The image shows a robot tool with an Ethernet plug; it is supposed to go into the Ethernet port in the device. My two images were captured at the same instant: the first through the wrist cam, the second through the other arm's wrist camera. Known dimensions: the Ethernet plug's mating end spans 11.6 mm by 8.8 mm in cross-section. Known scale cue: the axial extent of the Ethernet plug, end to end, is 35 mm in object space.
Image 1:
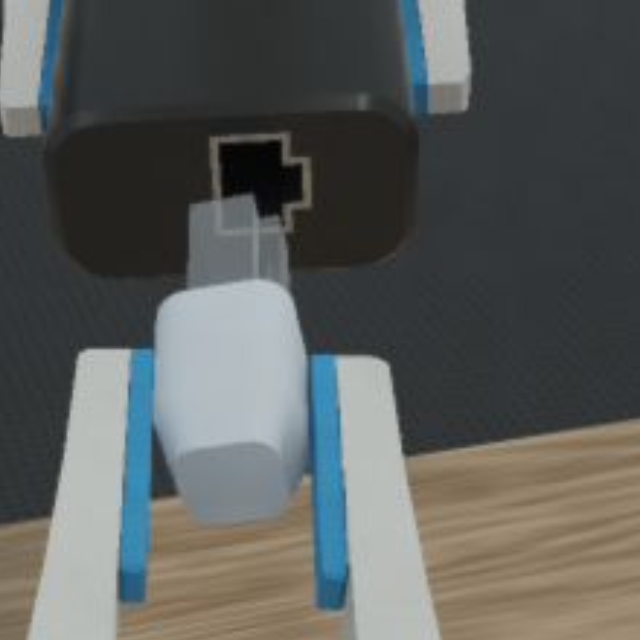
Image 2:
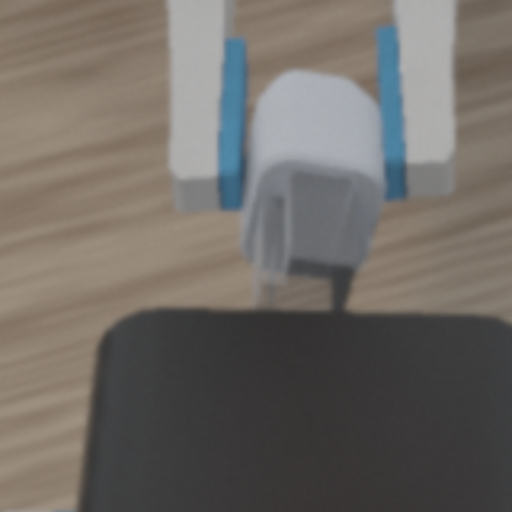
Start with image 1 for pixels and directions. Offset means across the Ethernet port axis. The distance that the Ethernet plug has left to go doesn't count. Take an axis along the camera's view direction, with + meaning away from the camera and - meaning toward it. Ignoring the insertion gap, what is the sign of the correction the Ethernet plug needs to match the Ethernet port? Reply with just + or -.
+
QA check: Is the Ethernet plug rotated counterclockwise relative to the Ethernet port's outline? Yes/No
Yes
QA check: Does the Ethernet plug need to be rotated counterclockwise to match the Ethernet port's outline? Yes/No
No
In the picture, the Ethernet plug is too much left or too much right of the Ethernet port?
Too much left
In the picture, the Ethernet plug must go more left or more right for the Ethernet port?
More right
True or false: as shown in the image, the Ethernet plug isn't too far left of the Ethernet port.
False
